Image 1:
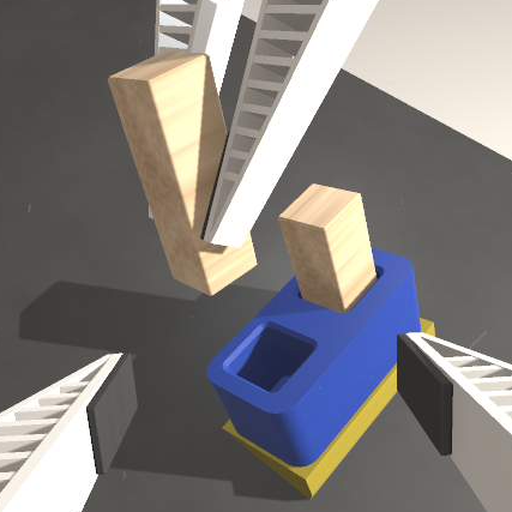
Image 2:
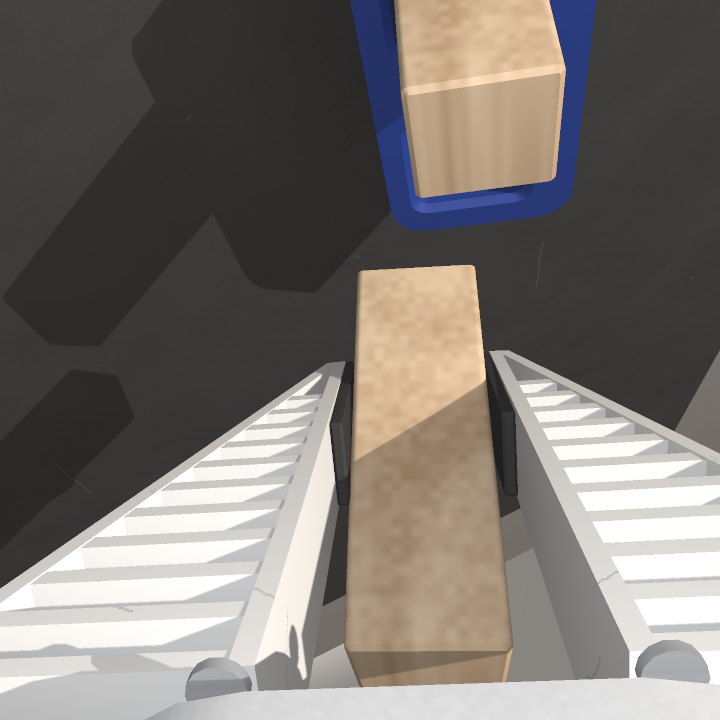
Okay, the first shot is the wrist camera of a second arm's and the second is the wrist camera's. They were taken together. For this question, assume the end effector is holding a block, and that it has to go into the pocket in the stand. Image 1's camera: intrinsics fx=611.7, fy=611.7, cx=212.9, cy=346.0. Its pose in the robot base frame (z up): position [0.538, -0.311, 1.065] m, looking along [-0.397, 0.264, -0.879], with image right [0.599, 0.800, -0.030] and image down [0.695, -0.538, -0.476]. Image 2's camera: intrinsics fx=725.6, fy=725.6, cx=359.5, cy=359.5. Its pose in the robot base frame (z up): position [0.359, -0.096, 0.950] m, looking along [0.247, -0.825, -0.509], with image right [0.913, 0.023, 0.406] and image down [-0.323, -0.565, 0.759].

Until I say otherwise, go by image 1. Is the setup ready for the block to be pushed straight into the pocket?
Not yet. Tilt the block's back end 6° left and 6° closer to the camera, pivoting on its tip. Twist it 4° counterclockwise, as seen from its back end. Shift the block 7.7 mm right and 14.1 mm closer to the camera. Then push it straight in.
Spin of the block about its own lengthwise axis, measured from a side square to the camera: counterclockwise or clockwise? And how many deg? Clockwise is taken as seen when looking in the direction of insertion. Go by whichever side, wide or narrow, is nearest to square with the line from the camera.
32° counterclockwise
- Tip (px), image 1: [215, 272]
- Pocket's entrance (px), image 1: [269, 355]
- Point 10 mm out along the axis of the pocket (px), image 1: [263, 340]
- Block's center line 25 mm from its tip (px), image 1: [199, 218]
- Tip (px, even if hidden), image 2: [418, 304]
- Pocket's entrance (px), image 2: [469, 164]
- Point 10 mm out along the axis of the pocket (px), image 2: [473, 193]
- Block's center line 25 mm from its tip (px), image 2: [420, 391]
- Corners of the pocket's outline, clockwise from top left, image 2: [406, 129], [529, 112], [525, 196], [418, 209]
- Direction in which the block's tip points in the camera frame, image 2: [0.03, -0.79, 0.61]
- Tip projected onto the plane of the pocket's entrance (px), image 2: [408, 170]
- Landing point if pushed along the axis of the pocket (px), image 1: [244, 341]
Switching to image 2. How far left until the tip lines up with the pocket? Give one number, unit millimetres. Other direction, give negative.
-16.0
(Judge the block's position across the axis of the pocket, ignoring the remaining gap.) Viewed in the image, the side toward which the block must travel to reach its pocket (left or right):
Right
